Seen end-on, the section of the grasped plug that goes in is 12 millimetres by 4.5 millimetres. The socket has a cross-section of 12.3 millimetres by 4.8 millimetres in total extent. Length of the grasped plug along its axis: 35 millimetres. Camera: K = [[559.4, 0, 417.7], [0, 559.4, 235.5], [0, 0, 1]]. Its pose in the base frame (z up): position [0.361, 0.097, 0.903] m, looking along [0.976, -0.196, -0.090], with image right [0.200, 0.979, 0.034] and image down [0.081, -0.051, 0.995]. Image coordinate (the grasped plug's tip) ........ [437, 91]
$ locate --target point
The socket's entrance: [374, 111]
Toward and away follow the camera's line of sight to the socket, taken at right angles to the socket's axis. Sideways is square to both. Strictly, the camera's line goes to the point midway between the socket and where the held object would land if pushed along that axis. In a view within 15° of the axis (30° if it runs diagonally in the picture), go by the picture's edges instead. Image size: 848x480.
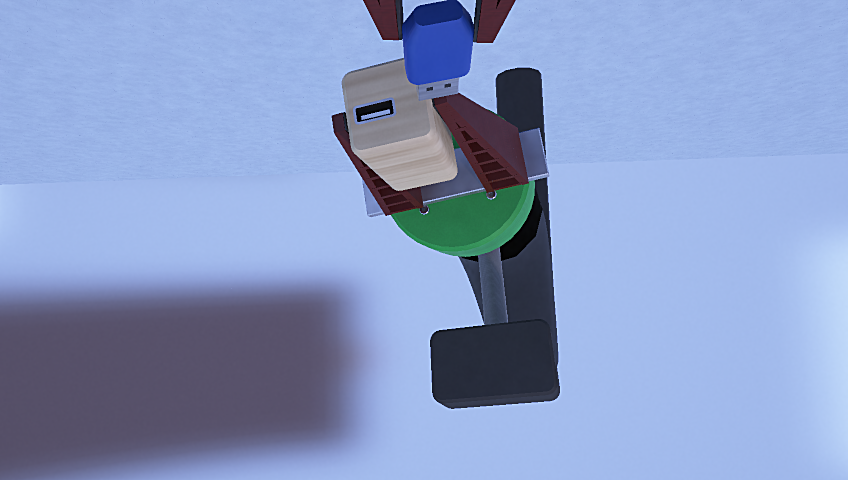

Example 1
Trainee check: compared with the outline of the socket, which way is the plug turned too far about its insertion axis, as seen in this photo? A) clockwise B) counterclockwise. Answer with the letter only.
B
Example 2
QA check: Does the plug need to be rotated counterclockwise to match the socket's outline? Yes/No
No
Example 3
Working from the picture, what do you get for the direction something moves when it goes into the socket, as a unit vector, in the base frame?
[1.00, 0.00, 0.06]
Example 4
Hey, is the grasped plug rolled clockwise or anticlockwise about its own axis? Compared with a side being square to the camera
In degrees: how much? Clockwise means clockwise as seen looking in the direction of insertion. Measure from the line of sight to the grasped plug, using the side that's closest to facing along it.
12.8° anticlockwise
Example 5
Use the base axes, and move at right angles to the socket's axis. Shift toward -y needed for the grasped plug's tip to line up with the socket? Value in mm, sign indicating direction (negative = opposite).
21.9
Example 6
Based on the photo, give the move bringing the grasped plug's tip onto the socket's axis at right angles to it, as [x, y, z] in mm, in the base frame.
[-0.1, -21.9, 0.8]
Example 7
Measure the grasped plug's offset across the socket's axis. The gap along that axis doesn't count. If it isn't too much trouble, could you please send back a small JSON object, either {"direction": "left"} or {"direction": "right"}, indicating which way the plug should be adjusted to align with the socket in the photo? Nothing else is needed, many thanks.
{"direction": "left"}
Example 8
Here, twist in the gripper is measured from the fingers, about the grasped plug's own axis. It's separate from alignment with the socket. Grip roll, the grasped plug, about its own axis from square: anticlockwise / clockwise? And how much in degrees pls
14.5° anticlockwise
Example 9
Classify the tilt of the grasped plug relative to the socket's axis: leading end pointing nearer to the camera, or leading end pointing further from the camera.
nearer
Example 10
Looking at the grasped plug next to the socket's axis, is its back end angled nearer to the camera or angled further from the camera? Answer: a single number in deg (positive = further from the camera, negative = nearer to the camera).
2.7
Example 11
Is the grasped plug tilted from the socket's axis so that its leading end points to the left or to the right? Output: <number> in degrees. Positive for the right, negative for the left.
-13.2
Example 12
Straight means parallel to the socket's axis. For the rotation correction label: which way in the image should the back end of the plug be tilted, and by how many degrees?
Left, 13.2°
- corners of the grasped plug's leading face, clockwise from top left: [415, 88], [455, 81], [458, 93], [418, 101]
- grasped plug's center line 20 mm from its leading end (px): [437, 50]
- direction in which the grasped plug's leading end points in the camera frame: [0.02, 0.29, 0.96]
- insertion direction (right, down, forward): [0.20, 0.14, 0.97]
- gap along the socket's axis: 8.6 mm
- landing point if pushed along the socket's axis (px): [441, 101]
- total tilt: 13.5°
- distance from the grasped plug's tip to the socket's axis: 21.9 mm
